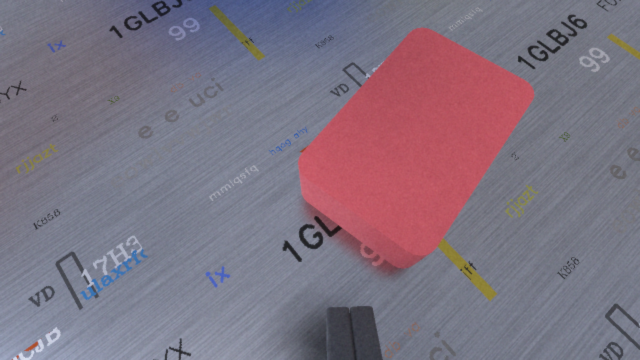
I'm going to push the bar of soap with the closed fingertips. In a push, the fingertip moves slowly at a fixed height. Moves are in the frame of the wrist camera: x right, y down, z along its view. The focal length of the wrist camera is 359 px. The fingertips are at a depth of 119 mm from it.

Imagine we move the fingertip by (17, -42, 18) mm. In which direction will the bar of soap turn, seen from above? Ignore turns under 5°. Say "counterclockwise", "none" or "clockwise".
none

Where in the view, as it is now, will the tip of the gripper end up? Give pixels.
(390, 199)
